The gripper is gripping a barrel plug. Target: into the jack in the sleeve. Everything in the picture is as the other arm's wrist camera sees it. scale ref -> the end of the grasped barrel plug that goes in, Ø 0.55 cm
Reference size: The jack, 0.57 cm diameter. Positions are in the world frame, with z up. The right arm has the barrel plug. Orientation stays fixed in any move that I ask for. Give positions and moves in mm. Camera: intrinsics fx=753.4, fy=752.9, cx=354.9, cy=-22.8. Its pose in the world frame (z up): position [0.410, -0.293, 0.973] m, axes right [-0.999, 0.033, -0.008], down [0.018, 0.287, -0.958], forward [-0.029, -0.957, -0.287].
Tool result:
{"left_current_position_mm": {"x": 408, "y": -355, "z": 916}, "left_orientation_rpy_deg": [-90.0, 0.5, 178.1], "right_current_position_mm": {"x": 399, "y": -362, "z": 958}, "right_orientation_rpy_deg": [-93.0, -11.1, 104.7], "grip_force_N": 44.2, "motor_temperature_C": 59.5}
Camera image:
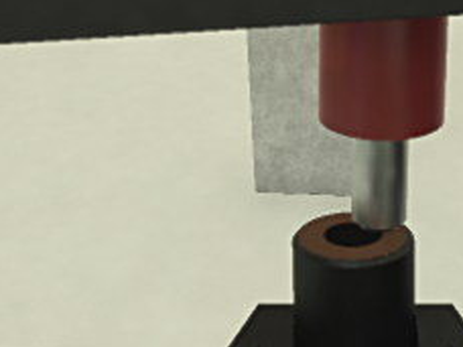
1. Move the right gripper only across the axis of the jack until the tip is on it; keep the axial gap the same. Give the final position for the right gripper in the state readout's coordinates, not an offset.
{"x": 402, "y": -360, "z": 958}
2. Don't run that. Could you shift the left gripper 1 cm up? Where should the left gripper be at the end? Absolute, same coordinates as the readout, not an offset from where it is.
{"x": 408, "y": -355, "z": 926}
